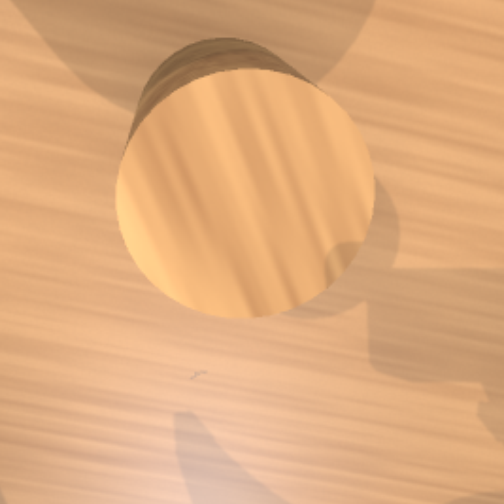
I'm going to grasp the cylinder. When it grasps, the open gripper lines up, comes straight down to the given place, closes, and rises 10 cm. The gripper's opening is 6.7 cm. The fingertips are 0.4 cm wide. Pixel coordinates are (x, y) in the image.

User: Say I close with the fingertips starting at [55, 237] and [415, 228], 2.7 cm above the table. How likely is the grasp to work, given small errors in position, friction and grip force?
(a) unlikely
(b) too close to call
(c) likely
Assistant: b
